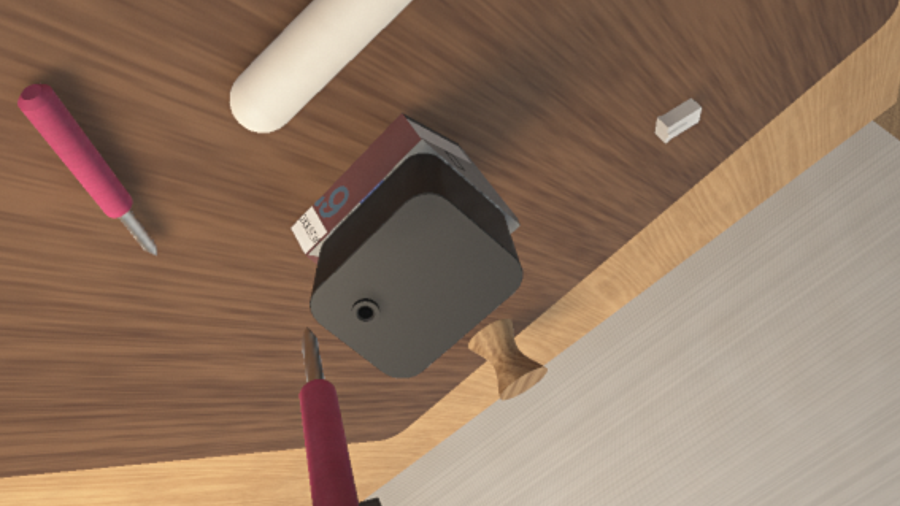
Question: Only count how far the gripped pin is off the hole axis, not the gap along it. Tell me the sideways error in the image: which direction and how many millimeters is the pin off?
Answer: Left, 18 mm

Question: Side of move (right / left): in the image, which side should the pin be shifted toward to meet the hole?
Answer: Right

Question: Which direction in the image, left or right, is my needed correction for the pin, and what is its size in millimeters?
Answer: Right, 18 mm

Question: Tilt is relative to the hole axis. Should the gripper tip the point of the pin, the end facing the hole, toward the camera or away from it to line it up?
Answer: Toward the camera

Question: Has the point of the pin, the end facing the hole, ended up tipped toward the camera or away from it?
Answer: Away from it

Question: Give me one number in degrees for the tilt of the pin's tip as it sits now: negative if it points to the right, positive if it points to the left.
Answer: +10.5°

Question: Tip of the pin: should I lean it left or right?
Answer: Right.

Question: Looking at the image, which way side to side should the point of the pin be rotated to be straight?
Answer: Right

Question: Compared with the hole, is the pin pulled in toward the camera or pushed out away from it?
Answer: Pulled in
